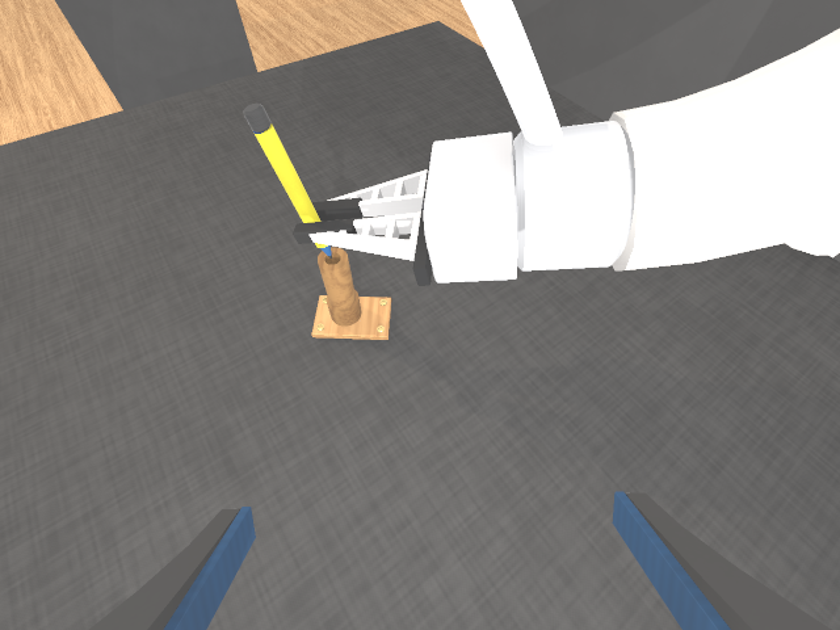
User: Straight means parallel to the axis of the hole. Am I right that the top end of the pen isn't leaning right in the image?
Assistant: Yes
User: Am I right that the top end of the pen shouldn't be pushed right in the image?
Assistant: No
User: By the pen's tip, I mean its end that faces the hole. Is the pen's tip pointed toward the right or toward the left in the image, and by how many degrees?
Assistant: Toward the right, 11°
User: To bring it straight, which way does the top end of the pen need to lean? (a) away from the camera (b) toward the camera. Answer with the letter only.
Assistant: b
